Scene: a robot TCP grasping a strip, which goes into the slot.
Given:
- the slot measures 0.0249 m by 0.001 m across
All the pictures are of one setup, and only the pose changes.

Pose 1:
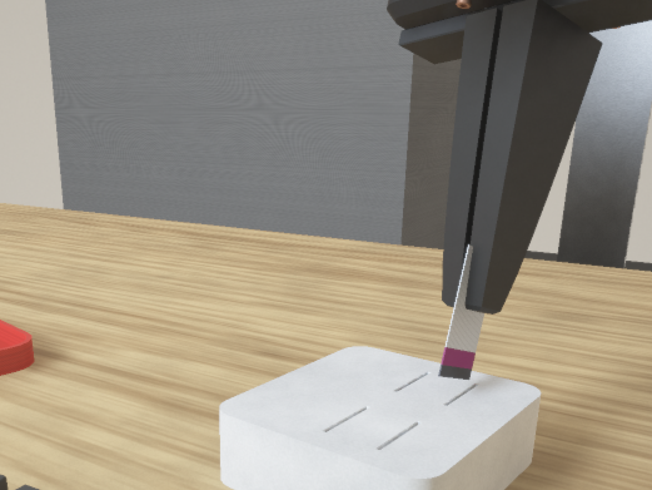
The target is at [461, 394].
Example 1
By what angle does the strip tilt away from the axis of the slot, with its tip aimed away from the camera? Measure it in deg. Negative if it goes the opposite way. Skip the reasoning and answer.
-17
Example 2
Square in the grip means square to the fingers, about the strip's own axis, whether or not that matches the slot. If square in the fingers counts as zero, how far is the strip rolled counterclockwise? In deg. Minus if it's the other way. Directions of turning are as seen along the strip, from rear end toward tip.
15
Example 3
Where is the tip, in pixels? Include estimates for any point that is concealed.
[454, 378]

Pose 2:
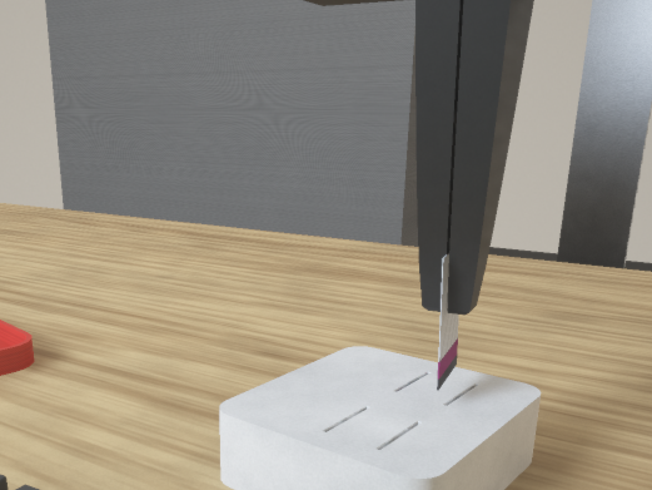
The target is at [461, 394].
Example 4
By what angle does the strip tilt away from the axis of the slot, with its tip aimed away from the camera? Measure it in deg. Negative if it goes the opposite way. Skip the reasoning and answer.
3
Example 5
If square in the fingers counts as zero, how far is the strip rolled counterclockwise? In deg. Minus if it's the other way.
0
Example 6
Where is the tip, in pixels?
[447, 376]

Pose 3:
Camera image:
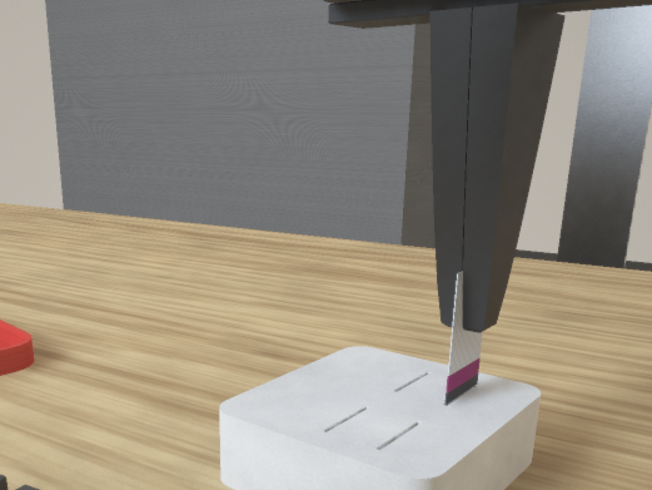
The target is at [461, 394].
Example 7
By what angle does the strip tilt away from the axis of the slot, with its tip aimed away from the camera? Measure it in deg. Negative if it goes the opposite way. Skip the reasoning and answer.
0
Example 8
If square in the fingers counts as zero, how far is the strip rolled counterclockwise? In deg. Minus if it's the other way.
0
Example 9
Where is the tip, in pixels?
[461, 393]

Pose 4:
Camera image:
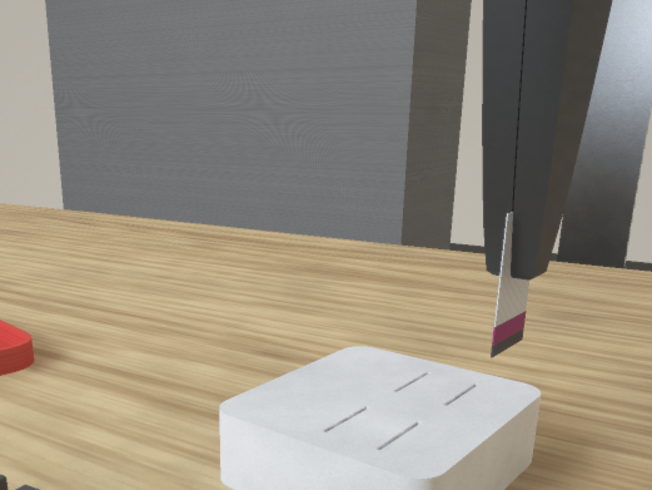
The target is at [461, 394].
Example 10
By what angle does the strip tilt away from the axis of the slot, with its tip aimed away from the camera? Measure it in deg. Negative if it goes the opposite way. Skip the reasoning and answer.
0
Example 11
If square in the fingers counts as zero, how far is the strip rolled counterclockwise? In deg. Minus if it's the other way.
-1
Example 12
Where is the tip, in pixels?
[507, 348]

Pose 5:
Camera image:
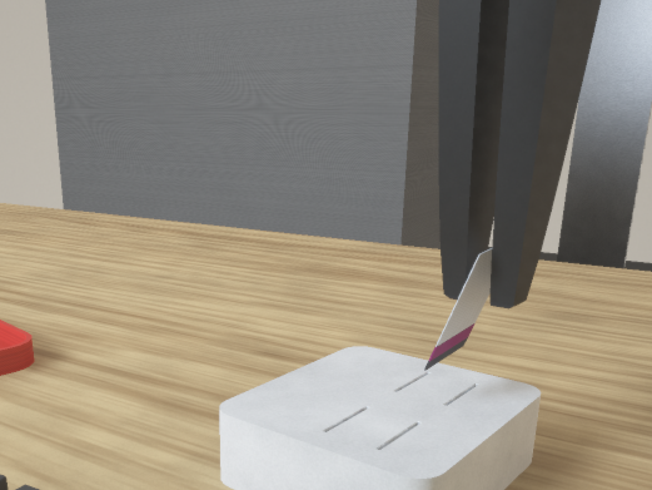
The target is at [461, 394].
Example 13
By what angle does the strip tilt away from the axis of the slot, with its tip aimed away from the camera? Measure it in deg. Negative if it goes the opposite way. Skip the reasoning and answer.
16
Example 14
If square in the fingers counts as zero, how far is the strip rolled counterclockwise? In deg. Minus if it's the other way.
-4
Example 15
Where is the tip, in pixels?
[444, 357]

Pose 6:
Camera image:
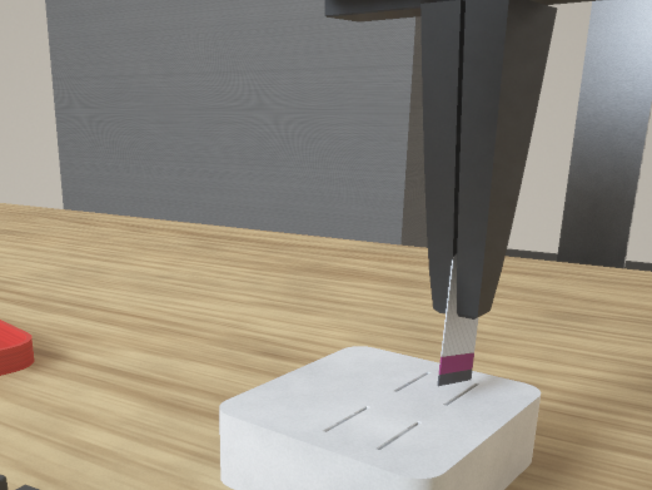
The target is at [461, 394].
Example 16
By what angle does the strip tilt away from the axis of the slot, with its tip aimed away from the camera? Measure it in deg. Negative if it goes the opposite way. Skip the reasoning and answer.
-11
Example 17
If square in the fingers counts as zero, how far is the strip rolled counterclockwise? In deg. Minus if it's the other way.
-2
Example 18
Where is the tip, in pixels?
[454, 382]

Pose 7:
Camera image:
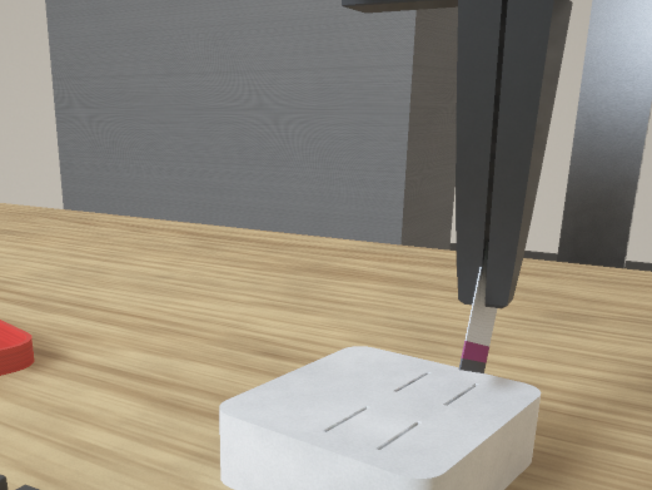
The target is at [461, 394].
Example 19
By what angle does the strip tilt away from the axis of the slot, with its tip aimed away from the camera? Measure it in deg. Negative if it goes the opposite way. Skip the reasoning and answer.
-19
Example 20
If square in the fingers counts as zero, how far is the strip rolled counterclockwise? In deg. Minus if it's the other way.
-8
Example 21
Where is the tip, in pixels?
[471, 371]

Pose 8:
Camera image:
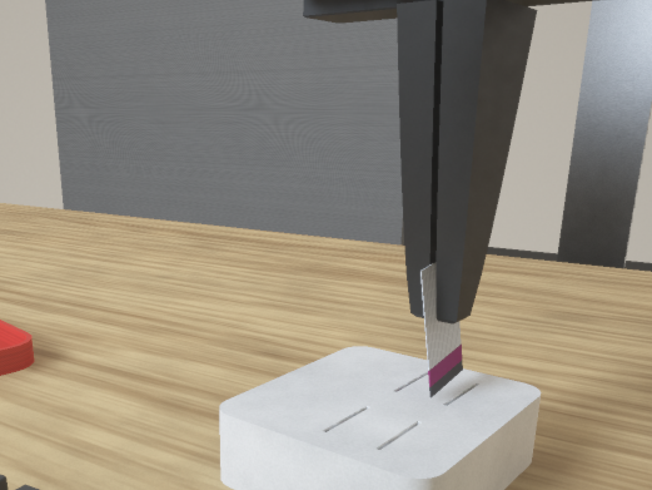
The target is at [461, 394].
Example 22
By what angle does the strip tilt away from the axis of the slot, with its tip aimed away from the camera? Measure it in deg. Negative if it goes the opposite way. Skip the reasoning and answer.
4
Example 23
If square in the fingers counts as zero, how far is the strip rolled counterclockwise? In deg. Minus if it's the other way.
1
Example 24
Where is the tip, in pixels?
[447, 383]
